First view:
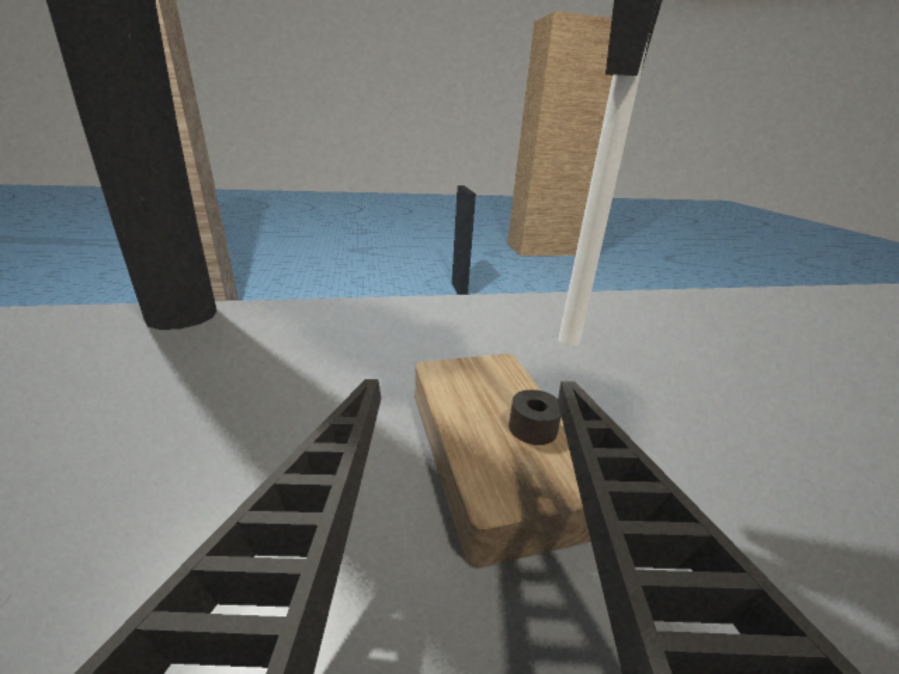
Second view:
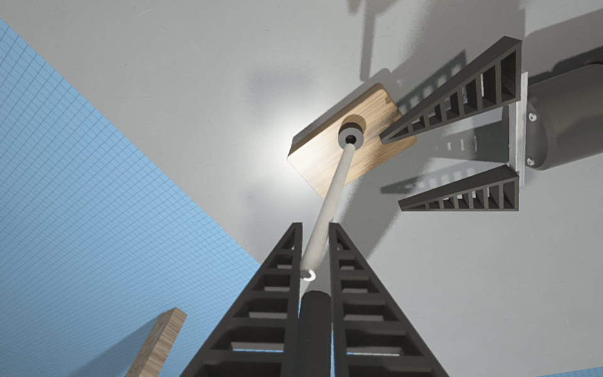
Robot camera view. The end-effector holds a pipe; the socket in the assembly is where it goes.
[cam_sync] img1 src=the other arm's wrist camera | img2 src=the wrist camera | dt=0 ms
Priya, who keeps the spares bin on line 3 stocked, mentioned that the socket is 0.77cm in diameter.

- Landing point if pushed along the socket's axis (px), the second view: (349, 132)
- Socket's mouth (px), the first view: (537, 404)
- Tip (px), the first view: (568, 341)
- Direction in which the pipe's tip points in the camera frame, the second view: [0.28, -0.55, 0.78]
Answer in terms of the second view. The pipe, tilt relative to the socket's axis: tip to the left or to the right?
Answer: Right
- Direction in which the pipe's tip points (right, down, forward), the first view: [-0.11, 0.94, 0.33]
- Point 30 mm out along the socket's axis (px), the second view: (351, 157)
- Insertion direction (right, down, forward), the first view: [-0.05, 0.88, 0.48]
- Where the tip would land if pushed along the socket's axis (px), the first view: (554, 406)
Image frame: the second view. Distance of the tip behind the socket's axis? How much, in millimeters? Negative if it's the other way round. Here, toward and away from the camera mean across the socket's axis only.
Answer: -6.6
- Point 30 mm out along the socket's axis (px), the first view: (550, 337)
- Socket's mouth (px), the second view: (350, 140)
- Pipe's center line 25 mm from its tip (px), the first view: (583, 272)
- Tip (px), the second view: (349, 148)
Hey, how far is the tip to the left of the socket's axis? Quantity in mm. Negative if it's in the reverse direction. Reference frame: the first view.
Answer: -6.5
